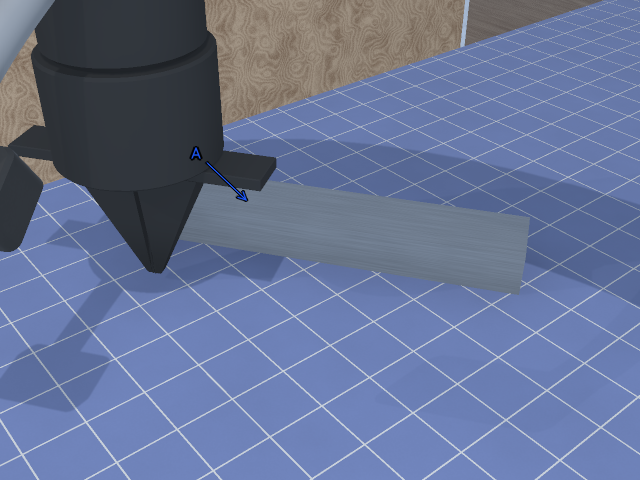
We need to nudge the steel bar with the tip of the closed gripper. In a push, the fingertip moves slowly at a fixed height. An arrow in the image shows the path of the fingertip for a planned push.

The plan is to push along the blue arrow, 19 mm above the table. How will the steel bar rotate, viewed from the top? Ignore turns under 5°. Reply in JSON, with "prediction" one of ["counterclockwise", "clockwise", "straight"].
{"prediction": "counterclockwise"}
